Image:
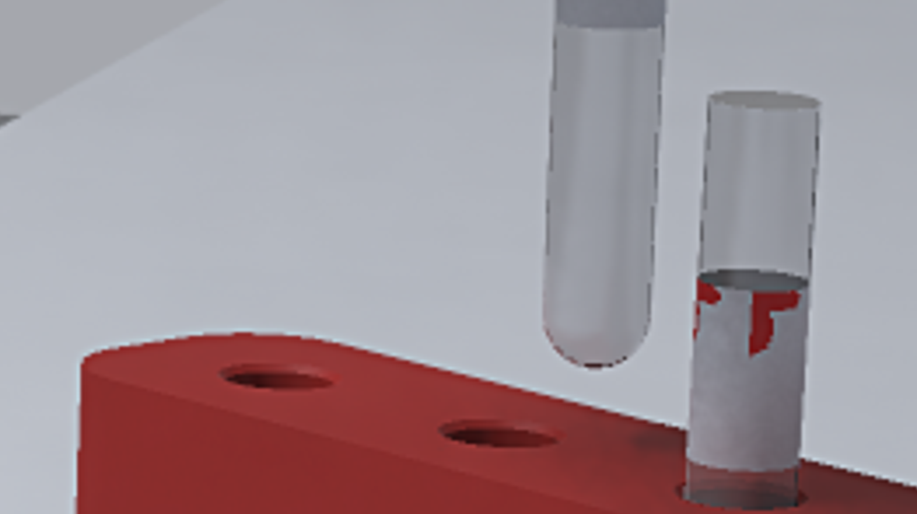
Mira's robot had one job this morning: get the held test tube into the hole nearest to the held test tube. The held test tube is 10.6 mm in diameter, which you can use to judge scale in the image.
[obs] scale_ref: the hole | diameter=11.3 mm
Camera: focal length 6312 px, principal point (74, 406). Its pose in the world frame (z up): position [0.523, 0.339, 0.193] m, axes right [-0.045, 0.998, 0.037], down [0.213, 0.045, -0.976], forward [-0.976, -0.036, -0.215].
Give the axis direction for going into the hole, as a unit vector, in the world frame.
[0.00, 0.00, -1.00]
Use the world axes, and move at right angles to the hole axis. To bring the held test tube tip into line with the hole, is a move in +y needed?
no
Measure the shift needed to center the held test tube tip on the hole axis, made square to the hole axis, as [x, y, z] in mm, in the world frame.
[-3.4, -8.5, 0.0]
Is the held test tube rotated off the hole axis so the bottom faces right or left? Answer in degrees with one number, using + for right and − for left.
0.6
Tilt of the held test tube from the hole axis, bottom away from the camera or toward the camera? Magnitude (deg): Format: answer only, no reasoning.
2.4 degrees away
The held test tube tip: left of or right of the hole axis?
right
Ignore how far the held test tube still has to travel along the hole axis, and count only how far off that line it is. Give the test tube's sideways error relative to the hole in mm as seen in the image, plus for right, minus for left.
+8.6 mm
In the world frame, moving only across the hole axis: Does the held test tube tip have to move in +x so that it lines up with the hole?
no
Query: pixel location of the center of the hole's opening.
(502, 433)
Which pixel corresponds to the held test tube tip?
(594, 365)
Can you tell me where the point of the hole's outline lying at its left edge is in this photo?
(445, 430)
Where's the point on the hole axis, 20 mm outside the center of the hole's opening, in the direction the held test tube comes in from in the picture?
(512, 233)
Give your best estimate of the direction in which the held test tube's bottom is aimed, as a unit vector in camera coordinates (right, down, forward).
[-0.02, 0.97, 0.25]
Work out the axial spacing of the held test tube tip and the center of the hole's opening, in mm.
7.9
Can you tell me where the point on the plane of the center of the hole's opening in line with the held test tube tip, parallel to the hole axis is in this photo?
(589, 444)
